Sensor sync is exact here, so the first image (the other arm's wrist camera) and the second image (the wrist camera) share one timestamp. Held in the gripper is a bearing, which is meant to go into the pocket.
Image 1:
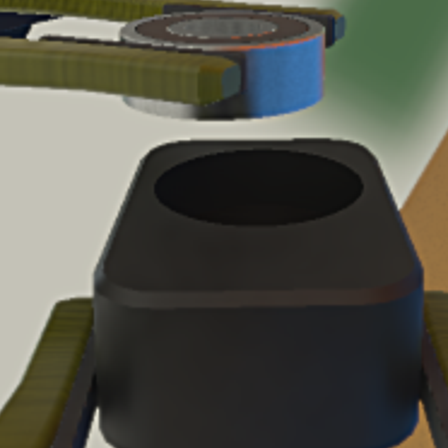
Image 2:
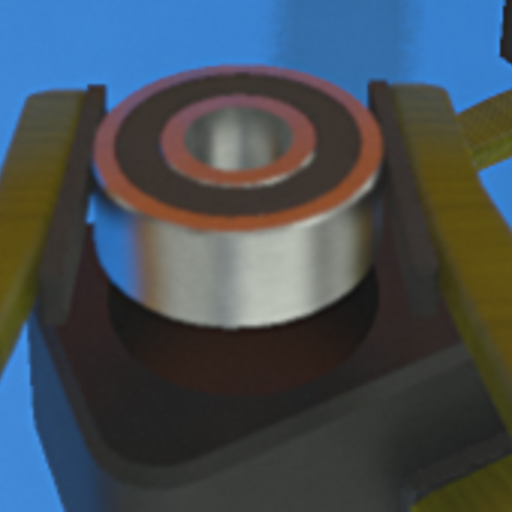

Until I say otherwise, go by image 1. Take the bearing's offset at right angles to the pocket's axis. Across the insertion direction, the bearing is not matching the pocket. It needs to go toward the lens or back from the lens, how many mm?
Toward the lens, 2.9 mm.

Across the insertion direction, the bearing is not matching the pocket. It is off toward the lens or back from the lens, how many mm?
Back from the lens, 2.9 mm.

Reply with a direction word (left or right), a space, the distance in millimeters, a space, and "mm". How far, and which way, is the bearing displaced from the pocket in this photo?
left 4.8 mm
